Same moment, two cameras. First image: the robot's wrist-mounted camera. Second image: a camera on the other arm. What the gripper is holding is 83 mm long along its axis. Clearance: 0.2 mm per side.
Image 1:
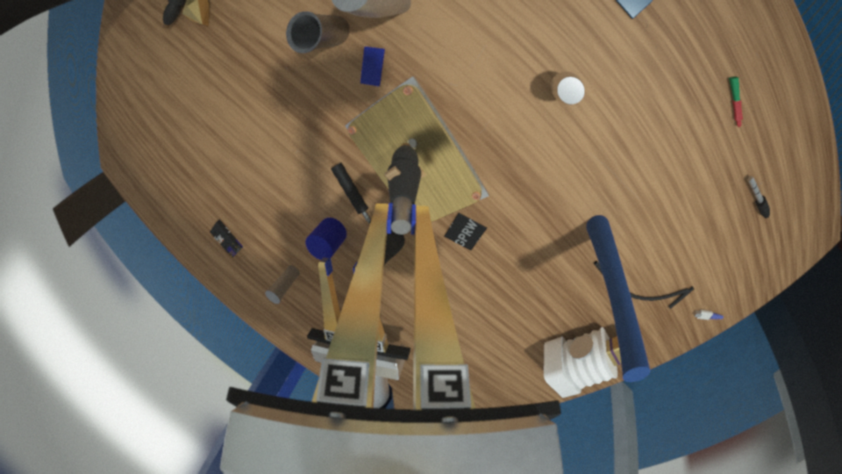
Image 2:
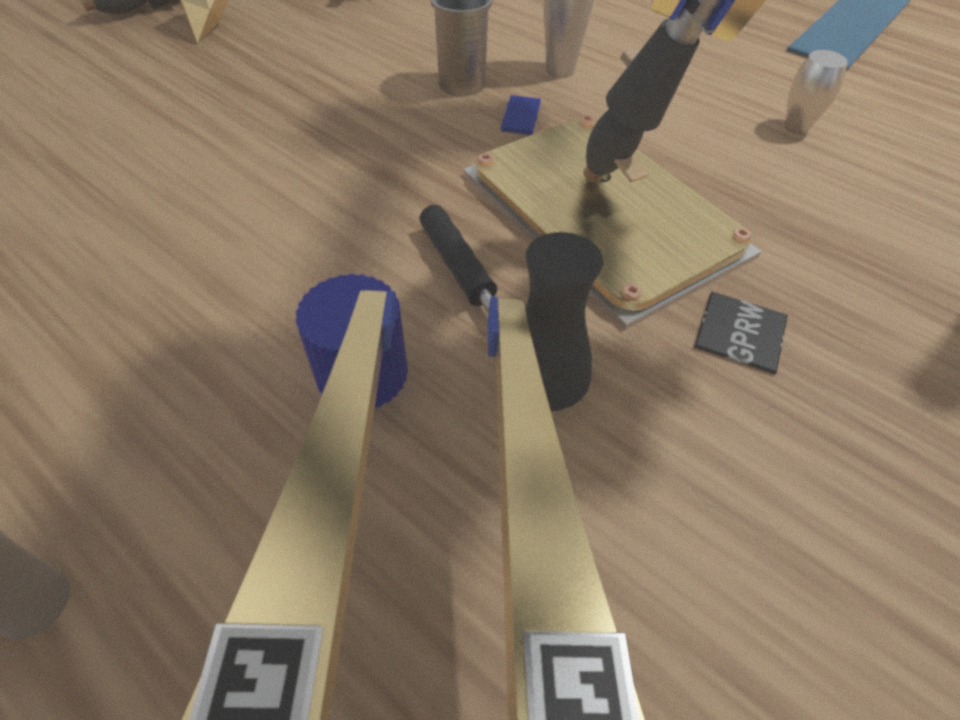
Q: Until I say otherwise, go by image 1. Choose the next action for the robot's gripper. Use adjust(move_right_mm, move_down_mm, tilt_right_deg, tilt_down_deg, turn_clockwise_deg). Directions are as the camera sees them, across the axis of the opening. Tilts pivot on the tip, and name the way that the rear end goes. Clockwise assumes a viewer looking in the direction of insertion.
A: adjust(4.3, -2.3, -16, -9, 0)
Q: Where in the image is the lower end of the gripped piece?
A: (405, 147)
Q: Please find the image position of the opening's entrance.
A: (412, 144)
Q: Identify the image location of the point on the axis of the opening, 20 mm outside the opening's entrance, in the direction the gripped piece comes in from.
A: (403, 153)
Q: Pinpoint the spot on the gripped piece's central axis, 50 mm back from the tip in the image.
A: (403, 188)
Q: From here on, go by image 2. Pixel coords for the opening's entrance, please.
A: (601, 176)
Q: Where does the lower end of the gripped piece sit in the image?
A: (591, 175)
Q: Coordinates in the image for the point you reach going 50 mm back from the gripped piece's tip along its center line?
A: (656, 72)
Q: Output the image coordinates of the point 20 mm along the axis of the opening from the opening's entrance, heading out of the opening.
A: (610, 132)
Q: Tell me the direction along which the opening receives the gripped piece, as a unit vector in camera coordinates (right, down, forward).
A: [-0.02, 0.61, 0.79]
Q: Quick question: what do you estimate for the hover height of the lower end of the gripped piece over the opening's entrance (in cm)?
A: 0.18 cm
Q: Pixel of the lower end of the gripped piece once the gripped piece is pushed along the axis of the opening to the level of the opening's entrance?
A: (591, 179)
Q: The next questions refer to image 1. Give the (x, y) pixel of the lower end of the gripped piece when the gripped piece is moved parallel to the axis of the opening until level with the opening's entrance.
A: (406, 146)
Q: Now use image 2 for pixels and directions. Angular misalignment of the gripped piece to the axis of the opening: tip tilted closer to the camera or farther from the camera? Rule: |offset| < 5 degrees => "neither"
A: farther
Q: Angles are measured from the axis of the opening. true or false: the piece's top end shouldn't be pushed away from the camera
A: false
